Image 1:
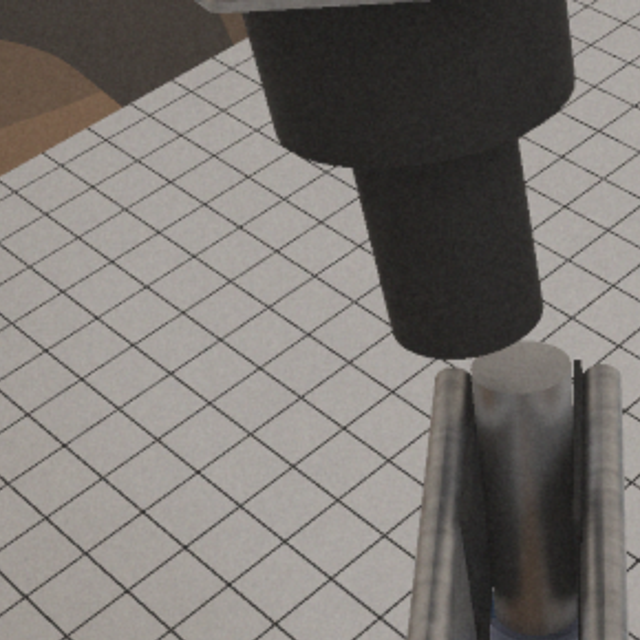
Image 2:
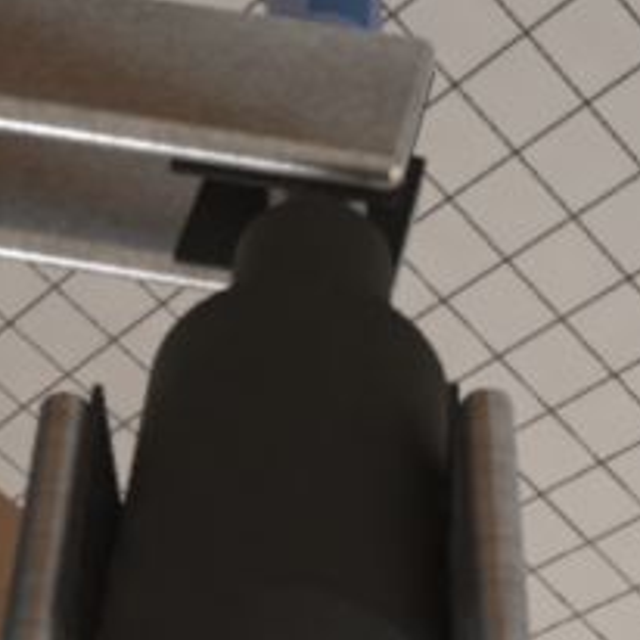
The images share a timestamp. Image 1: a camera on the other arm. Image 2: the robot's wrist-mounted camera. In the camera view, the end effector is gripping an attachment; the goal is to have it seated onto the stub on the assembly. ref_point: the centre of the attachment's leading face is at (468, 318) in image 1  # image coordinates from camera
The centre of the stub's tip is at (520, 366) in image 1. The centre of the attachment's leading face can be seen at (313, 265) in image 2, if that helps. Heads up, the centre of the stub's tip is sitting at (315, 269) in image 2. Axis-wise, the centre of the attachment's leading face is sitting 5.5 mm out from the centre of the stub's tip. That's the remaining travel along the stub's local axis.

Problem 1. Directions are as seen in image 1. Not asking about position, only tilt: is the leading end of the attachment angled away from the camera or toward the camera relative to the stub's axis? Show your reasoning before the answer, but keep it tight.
If it were straight, the attachment would be seen about 61° from end-on
It's seen about 60° from end-on
Its tail end leans 61 - 60 = 1° toward the camera, so its leading end points away from the camera
Answer: Away
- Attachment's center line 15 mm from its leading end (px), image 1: (438, 168)
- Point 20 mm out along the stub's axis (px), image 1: (506, 167)
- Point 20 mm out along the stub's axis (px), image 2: (311, 410)
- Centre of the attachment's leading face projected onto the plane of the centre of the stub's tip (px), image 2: (315, 229)
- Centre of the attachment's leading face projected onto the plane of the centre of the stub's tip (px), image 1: (473, 369)
